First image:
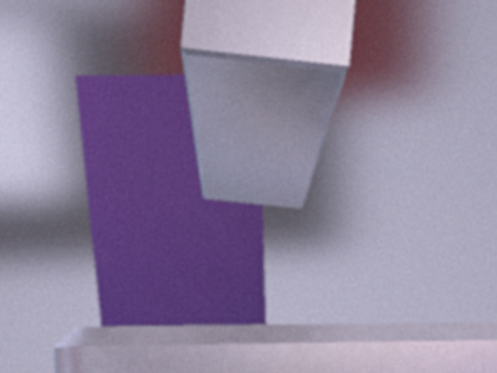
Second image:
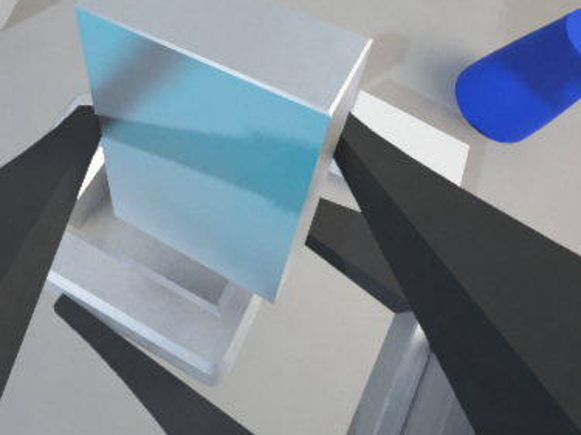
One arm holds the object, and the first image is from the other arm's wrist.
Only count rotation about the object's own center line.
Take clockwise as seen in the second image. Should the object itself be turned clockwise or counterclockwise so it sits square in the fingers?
counterclockwise

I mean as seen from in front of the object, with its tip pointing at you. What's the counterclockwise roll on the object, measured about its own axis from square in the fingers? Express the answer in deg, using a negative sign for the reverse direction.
30.1

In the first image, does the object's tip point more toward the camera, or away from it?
toward

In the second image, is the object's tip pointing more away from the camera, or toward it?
away
